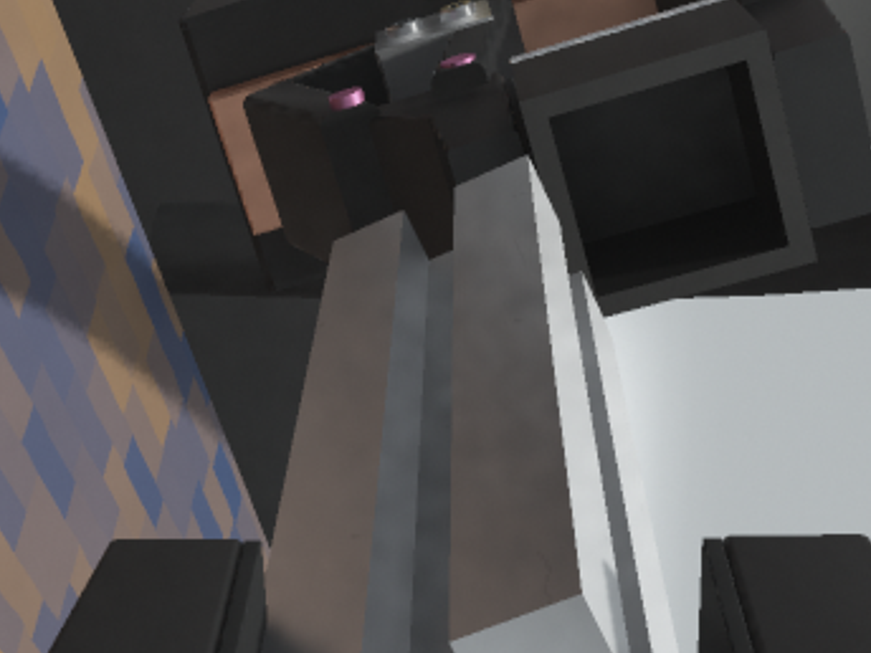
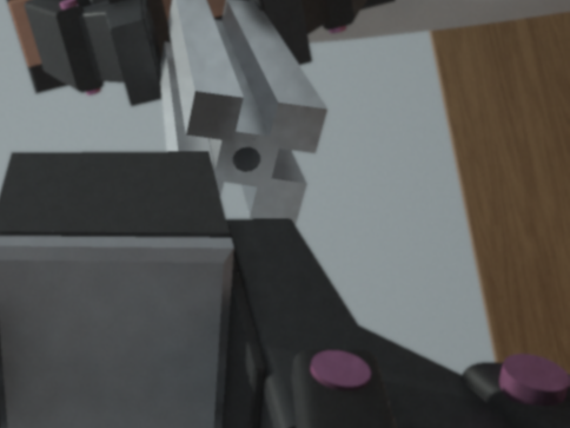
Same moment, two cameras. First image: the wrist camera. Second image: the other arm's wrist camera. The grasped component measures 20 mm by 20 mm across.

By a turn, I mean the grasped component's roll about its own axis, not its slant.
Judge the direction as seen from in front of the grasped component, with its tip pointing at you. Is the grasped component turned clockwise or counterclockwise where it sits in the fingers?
Clockwise

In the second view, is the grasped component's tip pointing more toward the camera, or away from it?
Toward

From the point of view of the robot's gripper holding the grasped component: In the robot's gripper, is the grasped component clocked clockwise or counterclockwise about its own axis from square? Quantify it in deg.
Counterclockwise, 23.3 degrees

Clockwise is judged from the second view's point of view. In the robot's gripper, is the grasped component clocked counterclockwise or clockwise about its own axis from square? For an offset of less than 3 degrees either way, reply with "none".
Clockwise
